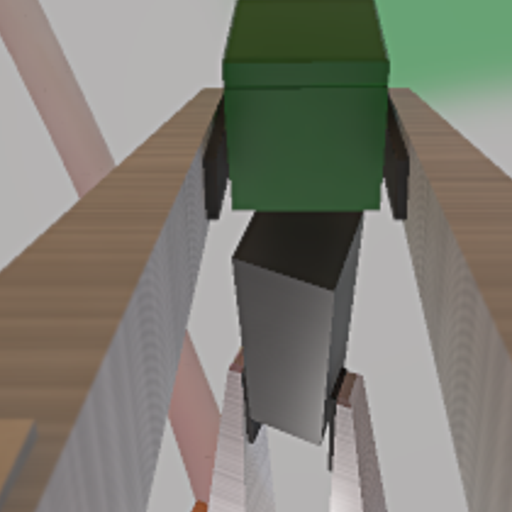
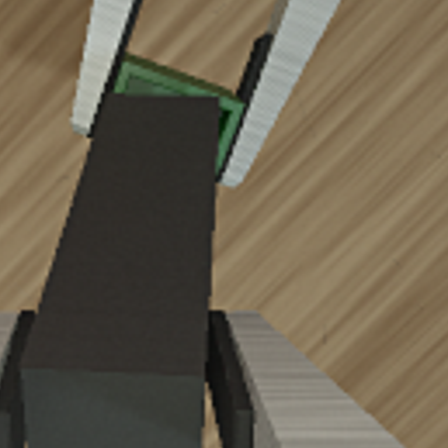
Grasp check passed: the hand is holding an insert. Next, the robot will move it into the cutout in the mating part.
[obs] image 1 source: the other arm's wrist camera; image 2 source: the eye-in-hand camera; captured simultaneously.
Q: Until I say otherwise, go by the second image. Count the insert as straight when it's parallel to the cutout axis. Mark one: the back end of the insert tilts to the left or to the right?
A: left

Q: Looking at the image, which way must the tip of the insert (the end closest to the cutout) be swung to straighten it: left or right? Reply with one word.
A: left

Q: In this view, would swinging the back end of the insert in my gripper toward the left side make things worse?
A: Yes

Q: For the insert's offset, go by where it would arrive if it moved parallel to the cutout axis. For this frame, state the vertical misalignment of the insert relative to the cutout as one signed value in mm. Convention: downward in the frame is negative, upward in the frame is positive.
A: +2.1 mm

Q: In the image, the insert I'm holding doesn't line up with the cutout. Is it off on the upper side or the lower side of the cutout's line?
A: upper

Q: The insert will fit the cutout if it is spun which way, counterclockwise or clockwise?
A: clockwise

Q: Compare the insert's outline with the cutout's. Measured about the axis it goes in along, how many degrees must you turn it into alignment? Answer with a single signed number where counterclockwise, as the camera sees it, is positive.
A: -20 degrees

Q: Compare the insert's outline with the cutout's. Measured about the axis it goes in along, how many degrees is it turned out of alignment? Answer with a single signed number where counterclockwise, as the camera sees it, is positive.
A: +20 degrees

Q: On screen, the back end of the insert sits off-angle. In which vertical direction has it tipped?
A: Down

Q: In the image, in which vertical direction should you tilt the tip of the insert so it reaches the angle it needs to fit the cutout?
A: Down
